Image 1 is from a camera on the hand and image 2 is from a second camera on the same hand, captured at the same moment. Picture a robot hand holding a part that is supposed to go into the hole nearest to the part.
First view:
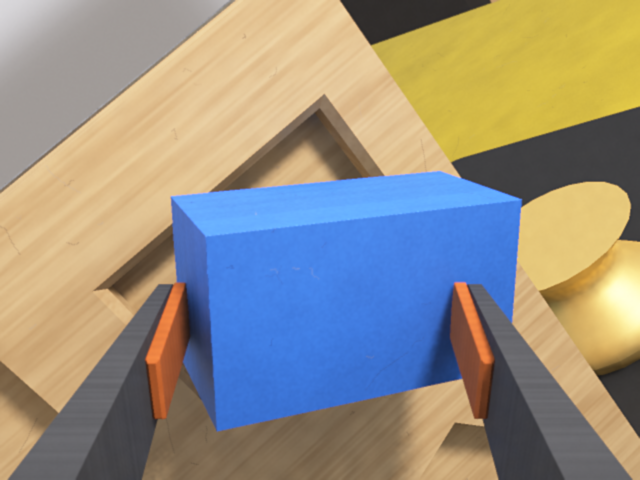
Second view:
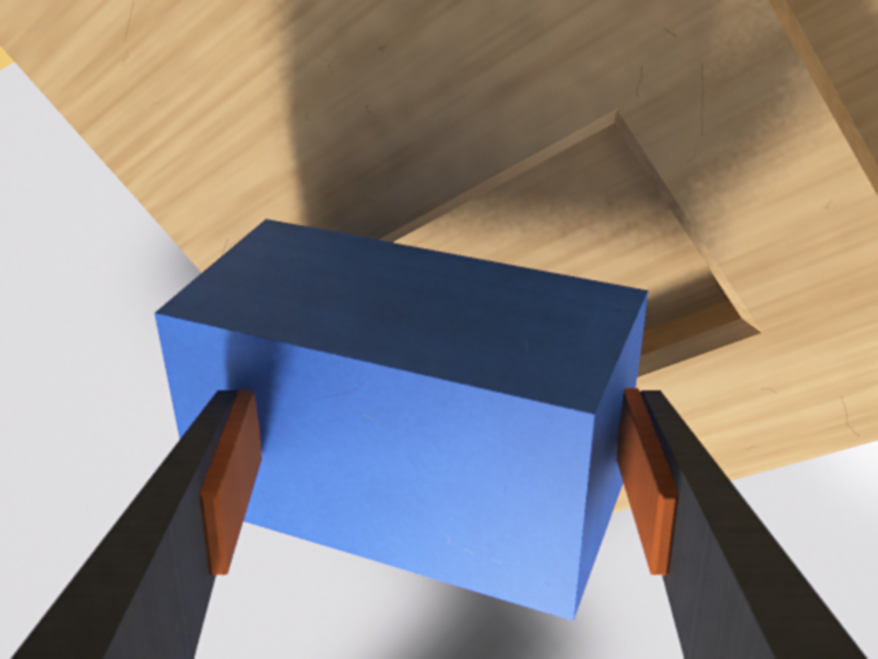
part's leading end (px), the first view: (315, 262)
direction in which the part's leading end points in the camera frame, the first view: [-0.37, -0.27, 0.89]
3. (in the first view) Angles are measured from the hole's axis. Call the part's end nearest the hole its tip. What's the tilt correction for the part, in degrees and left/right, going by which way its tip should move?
4° right
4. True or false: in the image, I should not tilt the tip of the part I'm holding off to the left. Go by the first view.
True
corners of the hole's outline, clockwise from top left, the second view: (310, 291), (611, 130), (740, 326), (435, 438)
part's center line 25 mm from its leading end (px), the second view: (367, 463)
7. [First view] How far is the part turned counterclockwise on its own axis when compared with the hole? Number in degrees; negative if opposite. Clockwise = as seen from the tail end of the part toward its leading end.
-36
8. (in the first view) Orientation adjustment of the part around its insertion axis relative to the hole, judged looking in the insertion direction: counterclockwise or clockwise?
counterclockwise
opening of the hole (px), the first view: (269, 258)
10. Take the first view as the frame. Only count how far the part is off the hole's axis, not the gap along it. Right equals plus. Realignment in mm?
-6 mm
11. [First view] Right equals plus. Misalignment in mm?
6 mm
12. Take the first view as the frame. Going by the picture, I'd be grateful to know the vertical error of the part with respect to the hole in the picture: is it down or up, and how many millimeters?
Up, 1 mm
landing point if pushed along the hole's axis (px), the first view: (299, 250)
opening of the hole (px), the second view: (510, 307)
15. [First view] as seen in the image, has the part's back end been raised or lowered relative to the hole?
it's been lowered.
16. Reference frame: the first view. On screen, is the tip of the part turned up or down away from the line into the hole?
up
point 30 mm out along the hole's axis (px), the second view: (446, 450)
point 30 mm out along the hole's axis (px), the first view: (314, 300)
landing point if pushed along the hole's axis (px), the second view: (467, 306)
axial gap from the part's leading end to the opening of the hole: 11 mm
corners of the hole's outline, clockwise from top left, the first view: (108, 291), (322, 108), (412, 229), (218, 402)
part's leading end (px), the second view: (445, 350)
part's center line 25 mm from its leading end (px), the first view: (373, 309)
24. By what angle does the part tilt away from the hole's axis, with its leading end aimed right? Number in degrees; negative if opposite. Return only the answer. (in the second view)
5
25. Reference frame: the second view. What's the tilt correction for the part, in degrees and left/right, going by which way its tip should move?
5° left
